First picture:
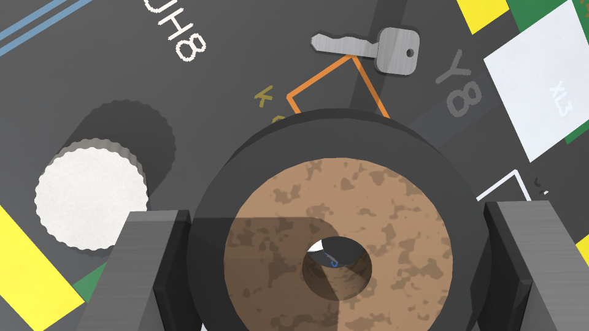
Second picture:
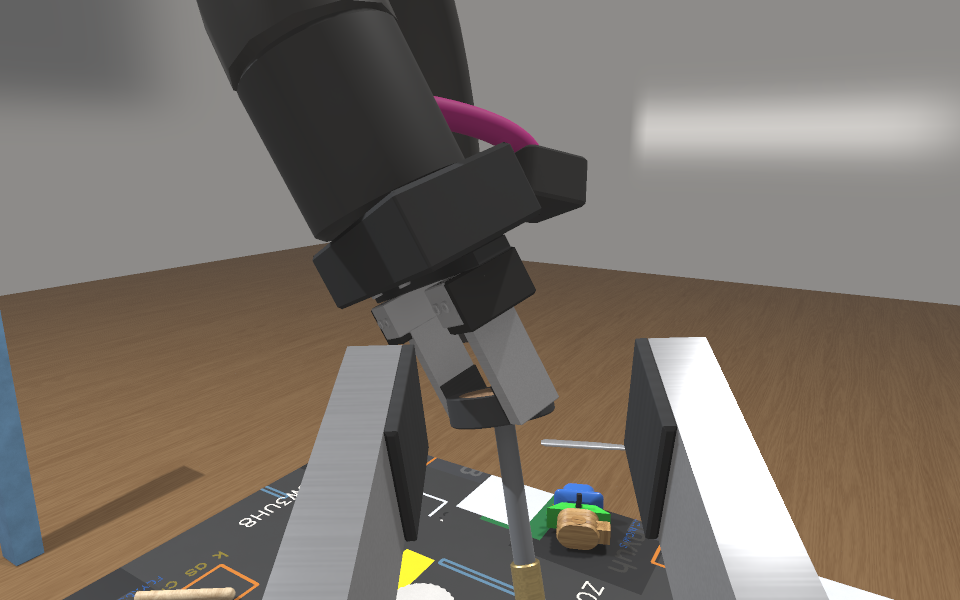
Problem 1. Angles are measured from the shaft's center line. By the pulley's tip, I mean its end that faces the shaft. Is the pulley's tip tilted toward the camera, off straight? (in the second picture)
No.

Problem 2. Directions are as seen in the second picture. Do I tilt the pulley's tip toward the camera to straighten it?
Yes.

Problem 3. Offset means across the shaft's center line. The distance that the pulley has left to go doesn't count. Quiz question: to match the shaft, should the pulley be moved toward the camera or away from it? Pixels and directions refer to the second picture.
Toward it

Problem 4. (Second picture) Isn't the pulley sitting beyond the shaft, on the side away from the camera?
Yes
